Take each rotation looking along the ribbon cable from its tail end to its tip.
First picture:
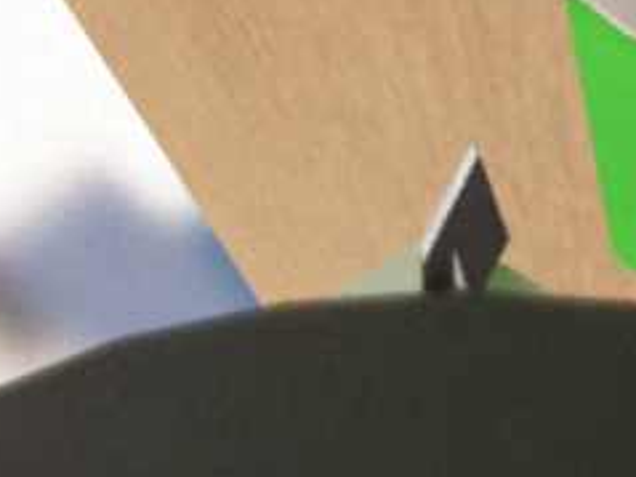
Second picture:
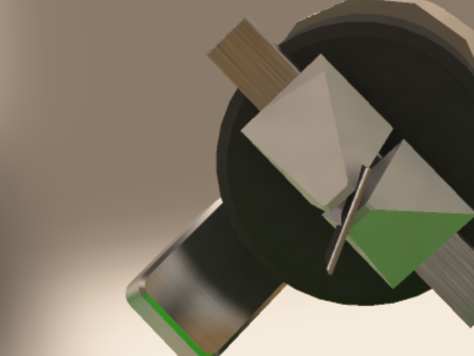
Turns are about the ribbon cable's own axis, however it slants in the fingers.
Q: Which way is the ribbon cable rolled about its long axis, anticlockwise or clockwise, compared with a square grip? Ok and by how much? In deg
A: 25 degrees clockwise

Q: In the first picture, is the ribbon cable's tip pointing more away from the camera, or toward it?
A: Away

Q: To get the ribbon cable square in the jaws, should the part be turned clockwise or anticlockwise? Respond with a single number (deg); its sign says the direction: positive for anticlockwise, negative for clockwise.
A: +25
